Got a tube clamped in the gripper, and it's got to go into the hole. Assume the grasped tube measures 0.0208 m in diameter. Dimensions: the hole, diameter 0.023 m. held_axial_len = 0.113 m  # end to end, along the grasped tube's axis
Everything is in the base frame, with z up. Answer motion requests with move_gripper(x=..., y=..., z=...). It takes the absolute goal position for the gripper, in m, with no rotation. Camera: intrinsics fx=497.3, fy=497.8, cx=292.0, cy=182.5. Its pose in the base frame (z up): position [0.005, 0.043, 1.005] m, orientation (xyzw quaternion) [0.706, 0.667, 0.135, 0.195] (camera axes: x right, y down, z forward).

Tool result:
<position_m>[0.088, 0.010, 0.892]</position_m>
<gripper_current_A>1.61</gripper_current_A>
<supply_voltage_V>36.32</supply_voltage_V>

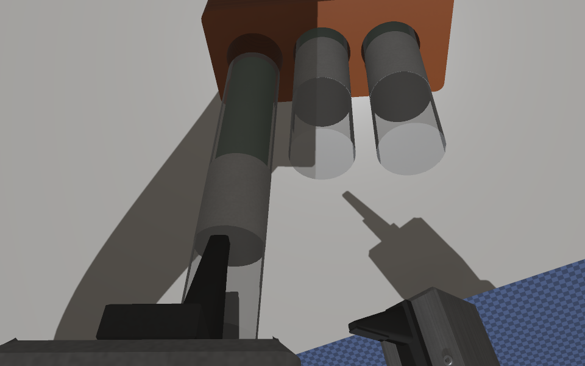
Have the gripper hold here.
move_gripper(x=0.088, y=0.010, z=0.892)
